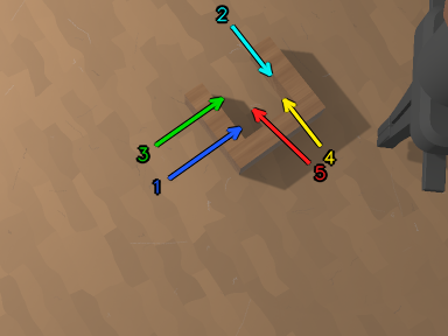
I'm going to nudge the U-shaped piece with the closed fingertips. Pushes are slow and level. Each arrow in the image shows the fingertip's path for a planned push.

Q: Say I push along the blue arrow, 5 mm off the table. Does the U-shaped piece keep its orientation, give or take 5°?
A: Yes.
